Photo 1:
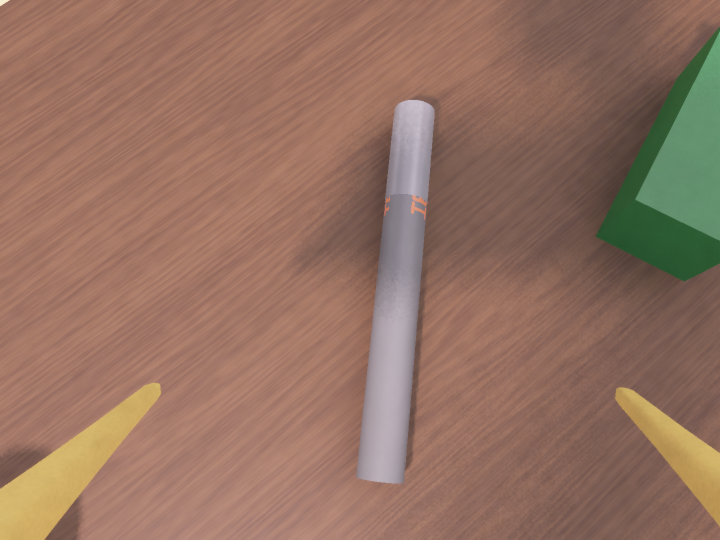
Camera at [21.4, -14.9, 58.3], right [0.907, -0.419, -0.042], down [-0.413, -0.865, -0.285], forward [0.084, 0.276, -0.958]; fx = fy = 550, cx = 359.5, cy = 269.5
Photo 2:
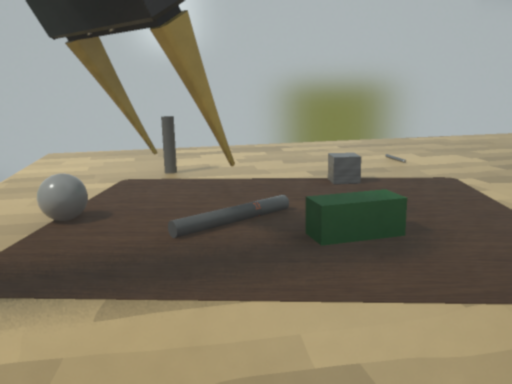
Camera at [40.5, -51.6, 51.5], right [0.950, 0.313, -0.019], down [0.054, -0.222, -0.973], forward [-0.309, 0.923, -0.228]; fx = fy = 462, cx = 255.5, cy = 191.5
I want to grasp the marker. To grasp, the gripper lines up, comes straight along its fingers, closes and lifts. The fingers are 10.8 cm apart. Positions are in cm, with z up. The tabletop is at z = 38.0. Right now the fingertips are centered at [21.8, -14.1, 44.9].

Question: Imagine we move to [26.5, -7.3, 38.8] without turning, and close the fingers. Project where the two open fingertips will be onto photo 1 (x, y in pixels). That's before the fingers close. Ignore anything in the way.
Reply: [277, 189] and [558, 188]

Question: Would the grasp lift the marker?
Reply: Yes

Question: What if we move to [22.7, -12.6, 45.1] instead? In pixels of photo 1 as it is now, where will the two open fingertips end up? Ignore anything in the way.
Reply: [171, 318] and [616, 320]

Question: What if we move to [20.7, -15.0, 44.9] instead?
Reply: [130, 446] and [596, 453]

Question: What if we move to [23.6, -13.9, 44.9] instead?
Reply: [228, 353] and [679, 356]

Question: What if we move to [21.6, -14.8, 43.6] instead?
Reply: [180, 422] and [601, 427]

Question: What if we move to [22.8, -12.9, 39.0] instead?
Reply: [243, 360] and [553, 362]

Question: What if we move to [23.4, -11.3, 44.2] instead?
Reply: [194, 270] and [599, 270]
